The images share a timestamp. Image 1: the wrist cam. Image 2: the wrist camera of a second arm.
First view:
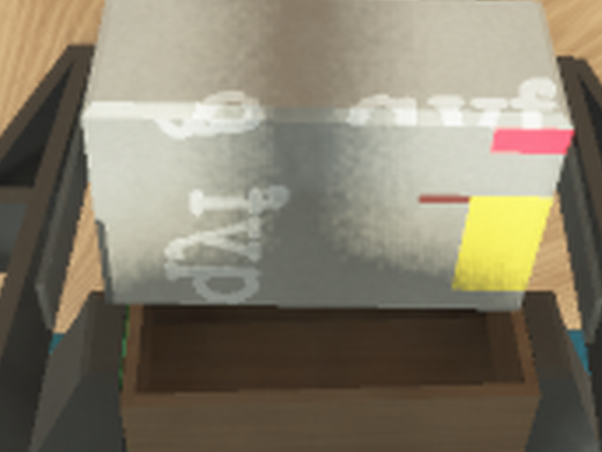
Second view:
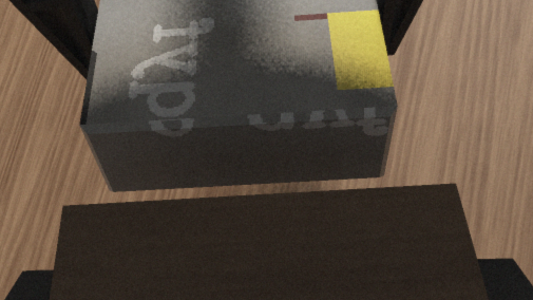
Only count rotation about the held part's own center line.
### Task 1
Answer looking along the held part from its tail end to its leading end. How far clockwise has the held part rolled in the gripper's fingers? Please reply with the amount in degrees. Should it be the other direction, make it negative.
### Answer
-2
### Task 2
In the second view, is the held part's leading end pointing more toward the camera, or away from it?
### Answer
toward
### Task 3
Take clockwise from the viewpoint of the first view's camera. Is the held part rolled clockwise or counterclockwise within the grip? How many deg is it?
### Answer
2° counterclockwise
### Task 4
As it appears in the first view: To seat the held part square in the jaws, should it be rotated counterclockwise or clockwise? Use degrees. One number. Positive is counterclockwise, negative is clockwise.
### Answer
-2
